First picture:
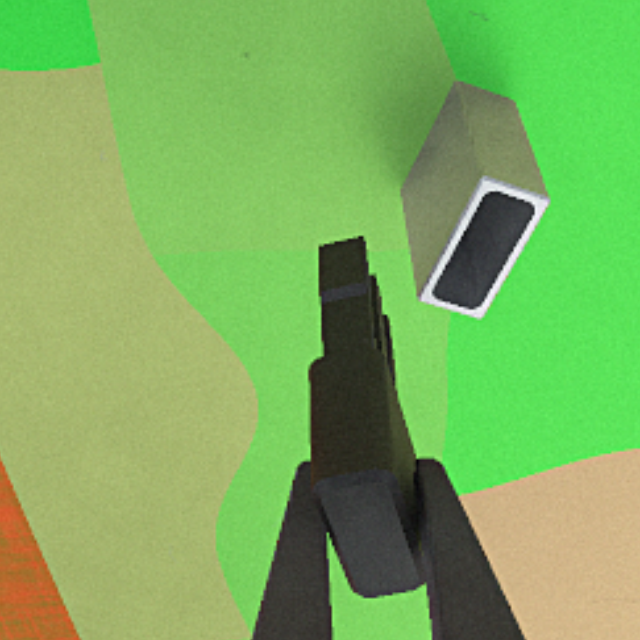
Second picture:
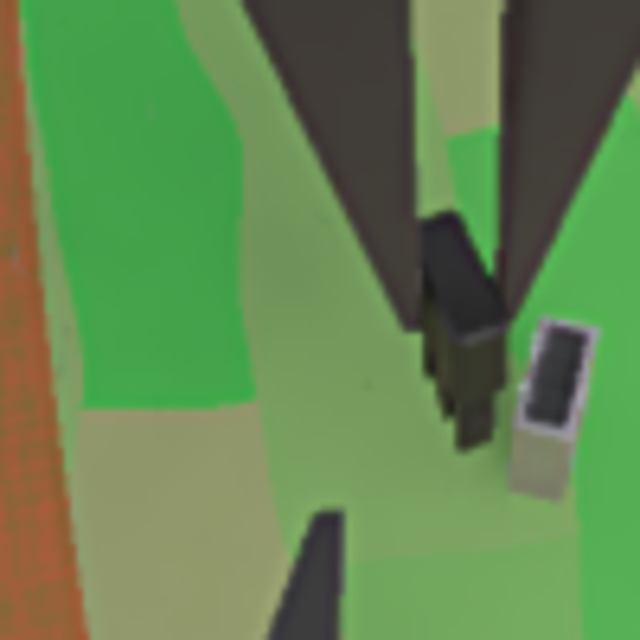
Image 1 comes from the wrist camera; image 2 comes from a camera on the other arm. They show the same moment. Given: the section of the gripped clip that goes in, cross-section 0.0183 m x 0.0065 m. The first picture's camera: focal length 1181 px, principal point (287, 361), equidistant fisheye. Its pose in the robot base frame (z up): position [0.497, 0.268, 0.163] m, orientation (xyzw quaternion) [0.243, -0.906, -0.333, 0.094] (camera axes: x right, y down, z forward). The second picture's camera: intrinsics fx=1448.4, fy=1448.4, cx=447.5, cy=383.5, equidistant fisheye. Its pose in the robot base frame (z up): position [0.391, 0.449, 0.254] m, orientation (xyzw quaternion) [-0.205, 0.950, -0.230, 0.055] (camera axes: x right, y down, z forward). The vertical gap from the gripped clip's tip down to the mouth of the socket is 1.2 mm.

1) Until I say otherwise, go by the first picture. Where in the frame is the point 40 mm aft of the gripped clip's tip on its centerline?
(370, 500)
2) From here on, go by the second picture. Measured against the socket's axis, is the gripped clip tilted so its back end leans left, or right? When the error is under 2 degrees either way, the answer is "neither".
neither
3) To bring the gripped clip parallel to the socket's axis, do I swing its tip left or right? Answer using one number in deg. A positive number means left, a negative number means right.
0
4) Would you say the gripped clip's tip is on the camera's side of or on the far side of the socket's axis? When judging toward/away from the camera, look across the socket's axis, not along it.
Camera's side
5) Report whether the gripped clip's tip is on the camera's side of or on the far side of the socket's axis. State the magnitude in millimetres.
Camera's side, 8.0 mm
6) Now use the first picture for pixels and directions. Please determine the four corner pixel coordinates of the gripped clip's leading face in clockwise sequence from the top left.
(317, 245), (363, 235), (390, 323), (347, 333)
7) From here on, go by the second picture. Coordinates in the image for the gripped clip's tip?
(458, 407)
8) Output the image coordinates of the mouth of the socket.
(556, 375)
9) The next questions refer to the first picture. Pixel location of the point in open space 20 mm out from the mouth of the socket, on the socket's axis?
(504, 342)
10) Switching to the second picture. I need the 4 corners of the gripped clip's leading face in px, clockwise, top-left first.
(423, 373), (457, 361), (494, 441), (458, 454)
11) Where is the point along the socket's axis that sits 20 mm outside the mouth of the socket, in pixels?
(563, 318)
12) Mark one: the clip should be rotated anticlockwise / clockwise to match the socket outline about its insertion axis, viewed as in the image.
clockwise
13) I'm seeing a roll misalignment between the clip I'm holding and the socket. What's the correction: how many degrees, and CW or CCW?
36° CW
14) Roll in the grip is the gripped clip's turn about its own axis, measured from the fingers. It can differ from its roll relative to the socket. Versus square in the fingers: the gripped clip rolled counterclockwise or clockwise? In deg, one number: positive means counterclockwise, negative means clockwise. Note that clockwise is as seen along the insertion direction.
16
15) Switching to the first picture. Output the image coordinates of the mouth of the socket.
(482, 252)
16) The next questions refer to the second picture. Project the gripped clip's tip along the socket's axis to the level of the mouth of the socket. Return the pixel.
(458, 410)
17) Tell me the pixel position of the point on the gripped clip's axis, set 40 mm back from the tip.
(456, 294)
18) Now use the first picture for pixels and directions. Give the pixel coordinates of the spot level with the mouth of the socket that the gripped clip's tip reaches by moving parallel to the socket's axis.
(354, 280)
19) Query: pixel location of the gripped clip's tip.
(355, 285)
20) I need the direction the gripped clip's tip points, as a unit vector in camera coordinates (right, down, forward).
[0.00, -0.67, 0.74]
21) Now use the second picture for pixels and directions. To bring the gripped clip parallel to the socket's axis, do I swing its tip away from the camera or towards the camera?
Towards
